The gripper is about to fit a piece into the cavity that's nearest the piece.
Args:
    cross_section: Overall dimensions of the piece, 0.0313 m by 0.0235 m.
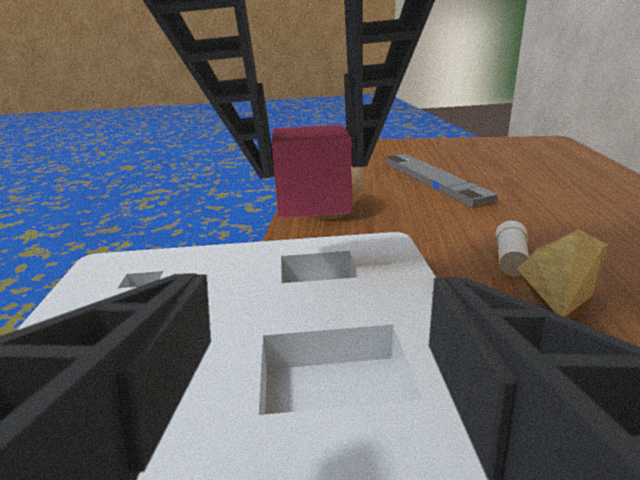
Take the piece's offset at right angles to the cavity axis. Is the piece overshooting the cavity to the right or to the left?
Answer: left
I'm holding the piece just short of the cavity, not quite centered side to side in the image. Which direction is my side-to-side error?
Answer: Leftward.
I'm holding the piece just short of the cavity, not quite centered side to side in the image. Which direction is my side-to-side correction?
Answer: Rightward.
